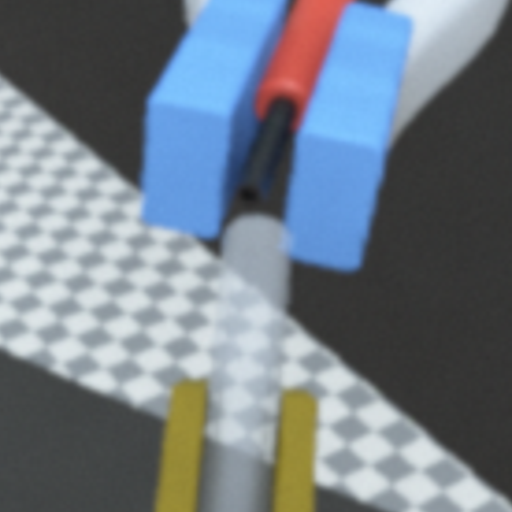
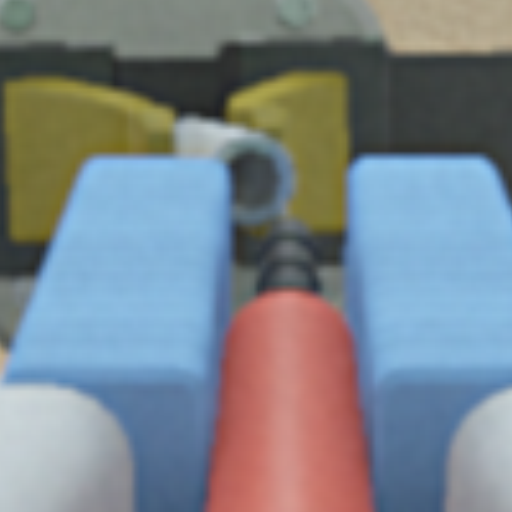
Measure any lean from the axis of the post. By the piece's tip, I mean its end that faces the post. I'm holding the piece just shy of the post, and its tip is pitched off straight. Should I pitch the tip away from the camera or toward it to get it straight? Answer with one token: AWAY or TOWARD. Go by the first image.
AWAY
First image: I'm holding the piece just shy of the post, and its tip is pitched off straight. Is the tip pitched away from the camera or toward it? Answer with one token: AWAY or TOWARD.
TOWARD
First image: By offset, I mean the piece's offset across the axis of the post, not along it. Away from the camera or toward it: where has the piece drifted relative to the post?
Toward it
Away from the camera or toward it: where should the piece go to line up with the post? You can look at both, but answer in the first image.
Away from it
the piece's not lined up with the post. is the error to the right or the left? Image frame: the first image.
to the right
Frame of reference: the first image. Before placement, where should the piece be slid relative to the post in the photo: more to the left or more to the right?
It should be slid more to the left.
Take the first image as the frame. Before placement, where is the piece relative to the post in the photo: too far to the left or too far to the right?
It's too far to the right.
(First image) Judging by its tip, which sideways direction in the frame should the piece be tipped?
Right
